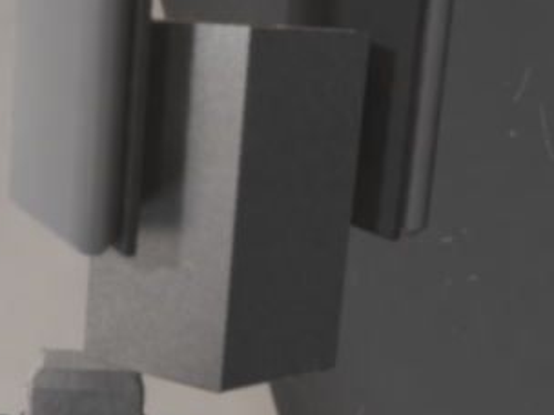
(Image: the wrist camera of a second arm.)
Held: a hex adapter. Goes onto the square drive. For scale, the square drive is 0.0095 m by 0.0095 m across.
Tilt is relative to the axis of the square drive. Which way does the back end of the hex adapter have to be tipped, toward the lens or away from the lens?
Away from the lens
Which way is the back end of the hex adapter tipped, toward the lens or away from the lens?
Toward the lens
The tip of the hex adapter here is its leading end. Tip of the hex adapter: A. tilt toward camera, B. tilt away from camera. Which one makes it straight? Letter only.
A
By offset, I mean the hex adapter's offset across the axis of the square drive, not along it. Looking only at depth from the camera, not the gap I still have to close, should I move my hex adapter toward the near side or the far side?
Toward the near side.
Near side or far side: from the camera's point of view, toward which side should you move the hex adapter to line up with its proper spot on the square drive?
Near side
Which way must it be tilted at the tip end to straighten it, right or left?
right
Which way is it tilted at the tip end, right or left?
left
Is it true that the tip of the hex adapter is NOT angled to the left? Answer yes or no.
no
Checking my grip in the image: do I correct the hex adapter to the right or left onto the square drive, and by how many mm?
Left, 9.6 mm
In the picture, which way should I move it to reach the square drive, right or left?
left
